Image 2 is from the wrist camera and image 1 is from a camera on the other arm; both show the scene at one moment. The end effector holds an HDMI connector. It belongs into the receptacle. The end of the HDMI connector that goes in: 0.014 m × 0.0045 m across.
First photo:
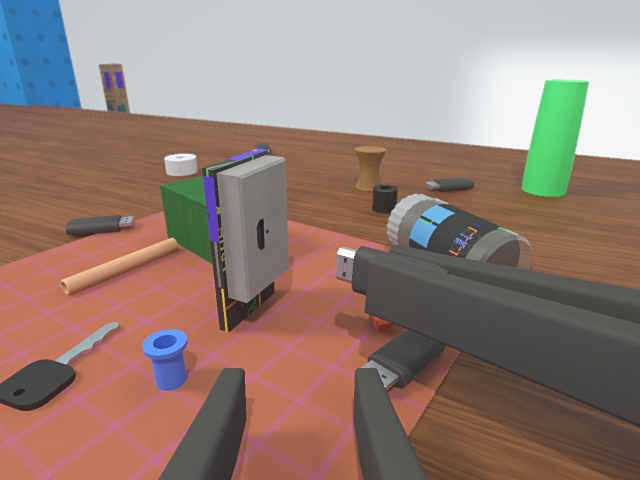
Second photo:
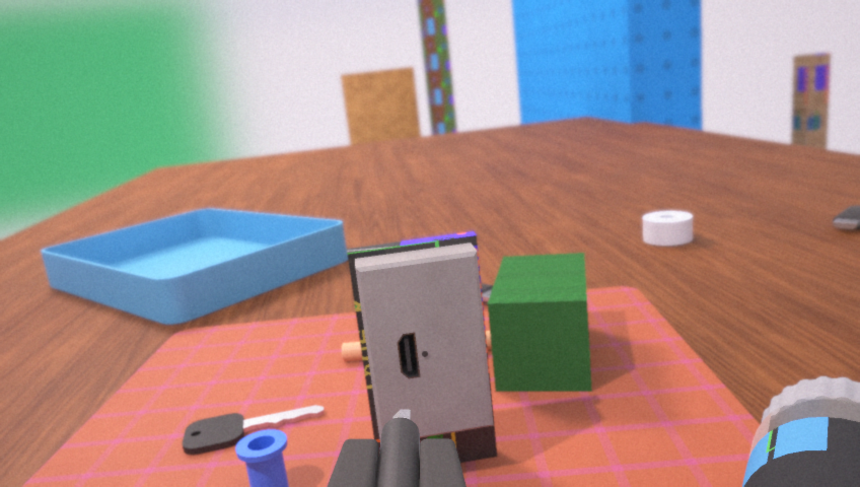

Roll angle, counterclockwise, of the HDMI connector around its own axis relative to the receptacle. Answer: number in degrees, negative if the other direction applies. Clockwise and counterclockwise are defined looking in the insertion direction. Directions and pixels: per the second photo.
-6.7

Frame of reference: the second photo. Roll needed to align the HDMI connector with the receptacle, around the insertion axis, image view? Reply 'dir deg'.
ccw 6.7

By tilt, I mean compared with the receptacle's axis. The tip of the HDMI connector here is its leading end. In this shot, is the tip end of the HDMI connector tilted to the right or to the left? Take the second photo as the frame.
It's tilted to the right.

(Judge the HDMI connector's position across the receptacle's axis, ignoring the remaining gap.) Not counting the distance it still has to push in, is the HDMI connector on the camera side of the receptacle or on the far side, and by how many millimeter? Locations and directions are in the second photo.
On the far side, 2.0 mm.

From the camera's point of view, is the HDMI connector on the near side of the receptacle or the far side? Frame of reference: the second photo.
The far side.
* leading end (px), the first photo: (338, 263)
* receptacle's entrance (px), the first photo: (260, 235)
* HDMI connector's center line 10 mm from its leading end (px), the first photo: (359, 269)
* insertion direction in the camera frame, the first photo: [-0.90, -0.18, 0.41]
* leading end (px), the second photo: (401, 433)
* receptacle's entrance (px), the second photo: (408, 356)
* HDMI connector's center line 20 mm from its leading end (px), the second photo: (399, 479)
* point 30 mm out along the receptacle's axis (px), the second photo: (418, 399)
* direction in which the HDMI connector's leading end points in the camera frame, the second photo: [-0.01, -0.25, 0.97]
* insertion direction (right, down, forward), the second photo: [-0.12, -0.24, 0.96]
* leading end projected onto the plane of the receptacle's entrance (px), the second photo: (390, 365)
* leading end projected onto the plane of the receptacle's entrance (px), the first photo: (253, 244)
